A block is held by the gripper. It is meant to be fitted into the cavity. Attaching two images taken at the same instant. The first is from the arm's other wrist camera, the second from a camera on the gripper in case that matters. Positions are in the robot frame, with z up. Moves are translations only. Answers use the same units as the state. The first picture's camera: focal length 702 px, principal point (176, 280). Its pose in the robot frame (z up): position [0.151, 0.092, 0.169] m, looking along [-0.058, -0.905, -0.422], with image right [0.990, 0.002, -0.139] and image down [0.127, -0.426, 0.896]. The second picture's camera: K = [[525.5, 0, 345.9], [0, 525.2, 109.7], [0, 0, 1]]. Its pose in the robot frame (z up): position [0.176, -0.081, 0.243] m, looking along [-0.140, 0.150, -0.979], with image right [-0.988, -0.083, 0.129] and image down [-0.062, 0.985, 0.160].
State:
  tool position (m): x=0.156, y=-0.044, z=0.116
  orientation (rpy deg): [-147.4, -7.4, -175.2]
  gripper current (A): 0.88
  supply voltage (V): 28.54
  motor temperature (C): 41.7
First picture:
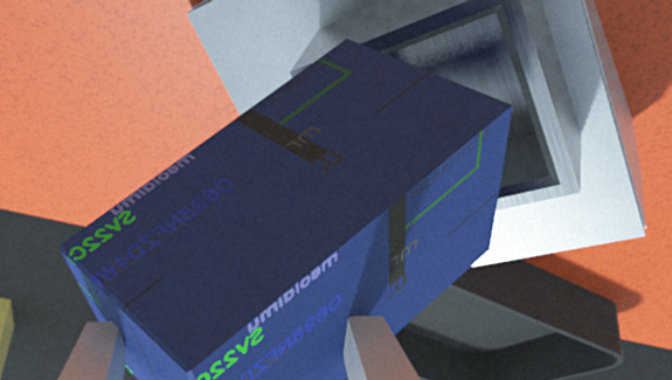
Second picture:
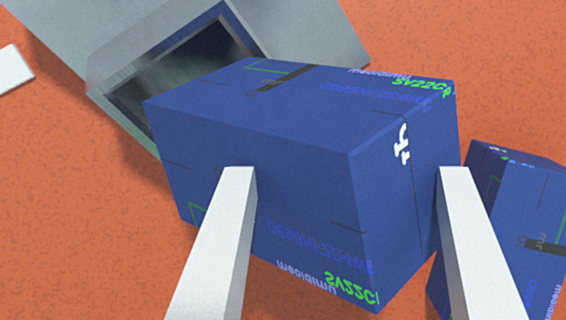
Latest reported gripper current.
0.88 A
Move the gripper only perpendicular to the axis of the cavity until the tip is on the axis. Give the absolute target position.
x=0.157, y=-0.048, z=0.118
